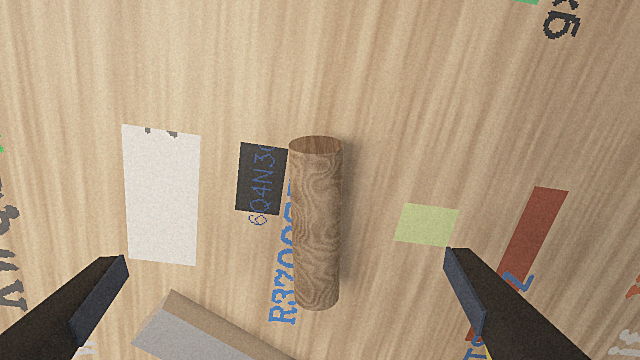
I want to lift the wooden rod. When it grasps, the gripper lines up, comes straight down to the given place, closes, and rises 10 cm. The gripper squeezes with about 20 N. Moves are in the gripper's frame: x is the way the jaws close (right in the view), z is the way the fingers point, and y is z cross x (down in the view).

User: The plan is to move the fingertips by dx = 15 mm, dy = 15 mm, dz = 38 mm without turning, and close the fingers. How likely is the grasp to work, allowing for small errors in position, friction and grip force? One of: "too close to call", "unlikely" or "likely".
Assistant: too close to call

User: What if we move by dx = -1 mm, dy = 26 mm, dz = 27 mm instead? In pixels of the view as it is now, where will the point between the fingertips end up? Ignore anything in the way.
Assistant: (289, 271)

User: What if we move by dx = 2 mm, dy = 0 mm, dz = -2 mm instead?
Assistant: (293, 264)
